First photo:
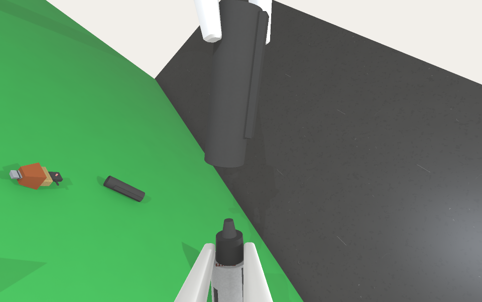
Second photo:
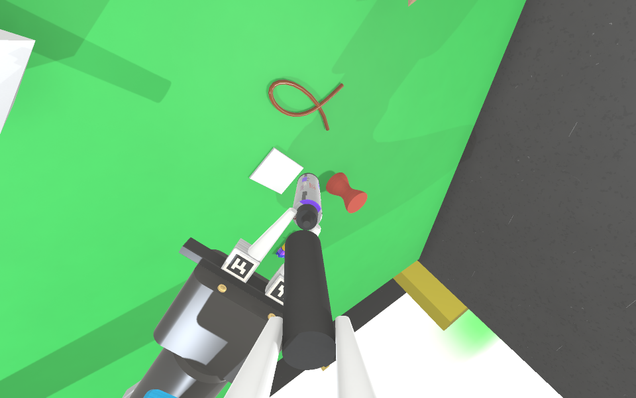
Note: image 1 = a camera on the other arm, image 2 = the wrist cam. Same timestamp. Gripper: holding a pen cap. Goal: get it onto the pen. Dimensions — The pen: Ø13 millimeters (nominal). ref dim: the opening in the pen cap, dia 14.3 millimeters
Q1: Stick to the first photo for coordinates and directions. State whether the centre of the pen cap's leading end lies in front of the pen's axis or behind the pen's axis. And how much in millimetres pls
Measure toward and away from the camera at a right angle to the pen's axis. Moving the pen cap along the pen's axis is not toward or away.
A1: In front, 1.4 mm
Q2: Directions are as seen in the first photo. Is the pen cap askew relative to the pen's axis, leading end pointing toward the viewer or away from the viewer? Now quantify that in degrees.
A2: Away, 7.4 deg
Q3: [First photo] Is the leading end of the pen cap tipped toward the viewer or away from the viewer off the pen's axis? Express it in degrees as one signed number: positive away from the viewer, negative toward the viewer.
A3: +7.4
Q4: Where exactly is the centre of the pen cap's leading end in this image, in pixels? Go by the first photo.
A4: (224, 161)
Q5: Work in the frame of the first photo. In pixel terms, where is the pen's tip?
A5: (228, 220)
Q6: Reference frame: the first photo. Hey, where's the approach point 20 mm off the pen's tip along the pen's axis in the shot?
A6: (226, 174)
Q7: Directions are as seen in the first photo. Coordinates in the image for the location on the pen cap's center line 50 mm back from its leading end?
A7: (237, 29)
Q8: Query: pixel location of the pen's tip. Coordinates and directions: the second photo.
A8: (306, 224)
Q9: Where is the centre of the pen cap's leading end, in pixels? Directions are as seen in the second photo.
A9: (302, 245)
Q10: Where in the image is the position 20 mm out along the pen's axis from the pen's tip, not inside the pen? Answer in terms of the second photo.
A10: (306, 238)
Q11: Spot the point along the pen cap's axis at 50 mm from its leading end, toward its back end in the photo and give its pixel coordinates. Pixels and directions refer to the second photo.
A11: (308, 332)
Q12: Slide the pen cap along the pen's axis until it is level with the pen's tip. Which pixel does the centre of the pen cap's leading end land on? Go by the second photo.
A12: (304, 225)
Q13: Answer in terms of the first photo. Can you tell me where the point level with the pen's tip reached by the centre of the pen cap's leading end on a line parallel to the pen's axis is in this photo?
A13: (226, 221)
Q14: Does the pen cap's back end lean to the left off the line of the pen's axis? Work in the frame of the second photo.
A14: No
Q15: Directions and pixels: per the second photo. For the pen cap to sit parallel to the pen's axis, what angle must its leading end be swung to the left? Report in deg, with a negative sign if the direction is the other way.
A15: -3.9
